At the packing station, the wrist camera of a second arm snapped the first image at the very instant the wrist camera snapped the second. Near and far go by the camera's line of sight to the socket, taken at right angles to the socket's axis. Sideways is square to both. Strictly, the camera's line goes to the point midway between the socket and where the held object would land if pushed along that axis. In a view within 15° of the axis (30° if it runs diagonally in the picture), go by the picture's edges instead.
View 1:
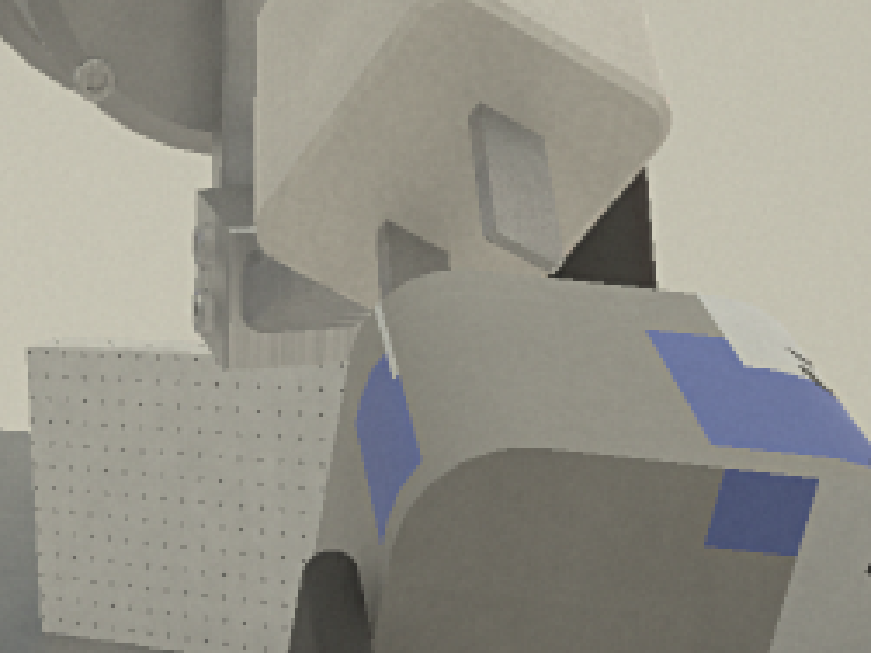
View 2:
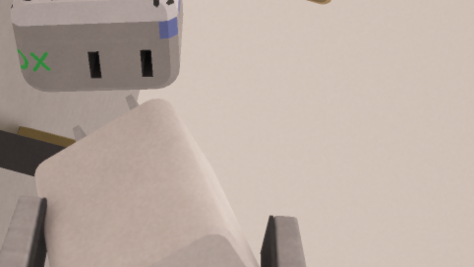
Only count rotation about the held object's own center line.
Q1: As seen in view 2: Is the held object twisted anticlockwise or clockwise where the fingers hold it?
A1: anticlockwise

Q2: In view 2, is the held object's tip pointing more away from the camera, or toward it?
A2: away

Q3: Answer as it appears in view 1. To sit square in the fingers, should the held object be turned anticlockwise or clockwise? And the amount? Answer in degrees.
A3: 31 deg anticlockwise
